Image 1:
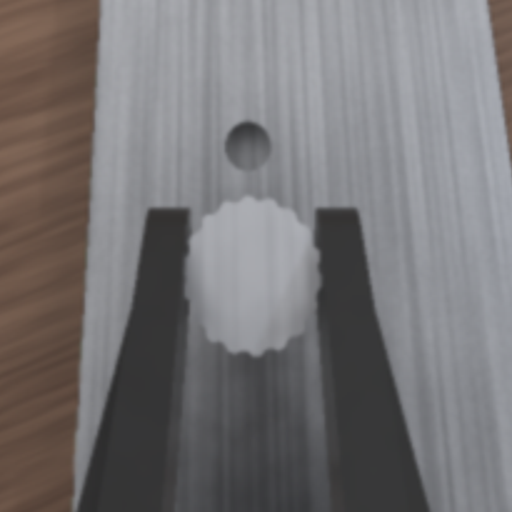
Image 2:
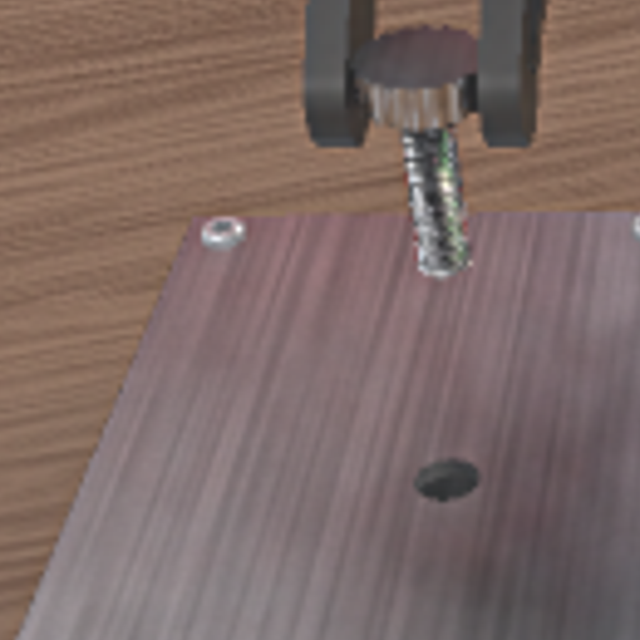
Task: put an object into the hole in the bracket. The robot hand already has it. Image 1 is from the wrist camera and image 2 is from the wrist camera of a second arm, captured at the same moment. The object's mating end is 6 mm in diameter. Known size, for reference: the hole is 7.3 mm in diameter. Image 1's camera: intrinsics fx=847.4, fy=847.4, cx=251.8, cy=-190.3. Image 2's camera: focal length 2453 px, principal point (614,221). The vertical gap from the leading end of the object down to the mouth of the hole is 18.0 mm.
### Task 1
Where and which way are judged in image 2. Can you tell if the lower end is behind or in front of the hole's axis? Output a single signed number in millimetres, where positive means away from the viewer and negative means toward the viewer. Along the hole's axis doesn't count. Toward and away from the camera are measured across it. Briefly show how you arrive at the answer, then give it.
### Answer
Lower end at (444,263), hole at (447,479)
Gap along the axis ≈ 18.0 mm
Pushed straight in, it lands at (460,395)
Its miss has a component of 82.3 px away from the viewer
Scale that way ≈ 5.42 px/mm
Offset = 82.3 / 5.42 = 15.2 mm
=> 15.2
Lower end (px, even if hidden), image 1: (253,262)
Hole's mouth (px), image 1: (248,146)
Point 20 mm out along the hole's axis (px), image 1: (246,134)
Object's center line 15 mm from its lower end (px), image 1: (252,268)
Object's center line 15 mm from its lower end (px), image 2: (430,146)
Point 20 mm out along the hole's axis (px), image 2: (428,328)
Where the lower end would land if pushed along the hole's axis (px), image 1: (254,256)
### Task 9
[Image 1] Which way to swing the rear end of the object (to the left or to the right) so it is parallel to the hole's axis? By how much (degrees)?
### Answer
0 degrees
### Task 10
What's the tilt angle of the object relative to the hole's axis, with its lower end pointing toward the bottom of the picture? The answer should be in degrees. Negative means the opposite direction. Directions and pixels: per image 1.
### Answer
0
